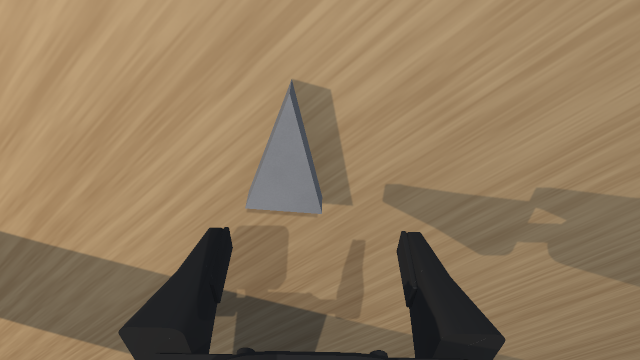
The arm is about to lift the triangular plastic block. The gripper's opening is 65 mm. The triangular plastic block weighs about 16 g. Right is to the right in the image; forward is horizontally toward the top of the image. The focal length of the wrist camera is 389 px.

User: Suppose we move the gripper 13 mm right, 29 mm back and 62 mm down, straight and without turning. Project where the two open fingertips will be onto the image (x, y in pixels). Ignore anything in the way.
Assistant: [283, 186] and [399, 188]

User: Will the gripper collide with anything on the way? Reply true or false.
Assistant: true
